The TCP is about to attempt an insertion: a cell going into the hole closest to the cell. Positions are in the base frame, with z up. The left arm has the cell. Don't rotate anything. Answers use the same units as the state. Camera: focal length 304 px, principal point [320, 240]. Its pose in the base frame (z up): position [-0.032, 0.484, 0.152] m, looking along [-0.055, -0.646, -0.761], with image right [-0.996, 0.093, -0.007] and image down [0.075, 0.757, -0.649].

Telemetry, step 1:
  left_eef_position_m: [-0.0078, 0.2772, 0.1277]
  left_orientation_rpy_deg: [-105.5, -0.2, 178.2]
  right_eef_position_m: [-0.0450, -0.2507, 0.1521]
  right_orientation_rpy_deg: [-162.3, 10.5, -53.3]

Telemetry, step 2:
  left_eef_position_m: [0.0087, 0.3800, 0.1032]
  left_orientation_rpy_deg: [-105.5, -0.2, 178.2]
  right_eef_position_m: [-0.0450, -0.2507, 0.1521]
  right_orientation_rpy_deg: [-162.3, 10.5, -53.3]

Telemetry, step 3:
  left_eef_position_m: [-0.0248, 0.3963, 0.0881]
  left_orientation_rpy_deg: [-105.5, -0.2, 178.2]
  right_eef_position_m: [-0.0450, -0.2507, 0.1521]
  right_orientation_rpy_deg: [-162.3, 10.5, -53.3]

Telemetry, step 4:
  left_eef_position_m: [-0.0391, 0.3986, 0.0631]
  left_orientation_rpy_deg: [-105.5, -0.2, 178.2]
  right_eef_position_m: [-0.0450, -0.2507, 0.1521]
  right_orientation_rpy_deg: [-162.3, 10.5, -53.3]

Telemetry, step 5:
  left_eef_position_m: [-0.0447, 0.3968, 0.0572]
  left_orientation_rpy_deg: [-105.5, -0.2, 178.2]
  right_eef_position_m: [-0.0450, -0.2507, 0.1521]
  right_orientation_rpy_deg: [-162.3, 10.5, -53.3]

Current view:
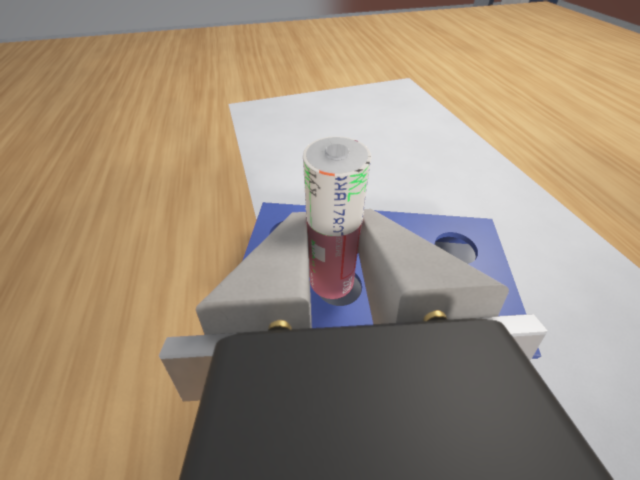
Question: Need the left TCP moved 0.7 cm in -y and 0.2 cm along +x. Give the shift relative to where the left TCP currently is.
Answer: [0.0020, -0.0070, 0.0000]
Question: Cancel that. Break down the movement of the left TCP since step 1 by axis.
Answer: [-0.0369, 0.1196, -0.0705]
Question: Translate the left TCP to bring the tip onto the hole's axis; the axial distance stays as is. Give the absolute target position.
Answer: [-0.0489, 0.3949, 0.0572]
